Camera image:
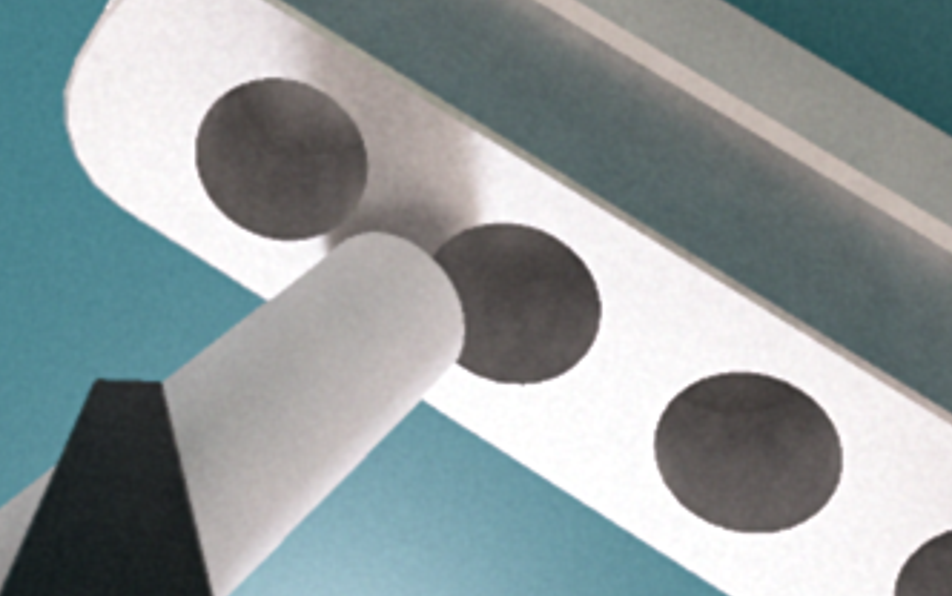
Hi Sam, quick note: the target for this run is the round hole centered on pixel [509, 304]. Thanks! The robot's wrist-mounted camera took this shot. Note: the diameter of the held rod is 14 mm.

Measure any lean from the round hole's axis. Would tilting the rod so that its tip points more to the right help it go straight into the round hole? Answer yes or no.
no
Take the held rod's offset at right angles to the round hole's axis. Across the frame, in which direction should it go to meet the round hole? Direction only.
right
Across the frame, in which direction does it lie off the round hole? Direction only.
left
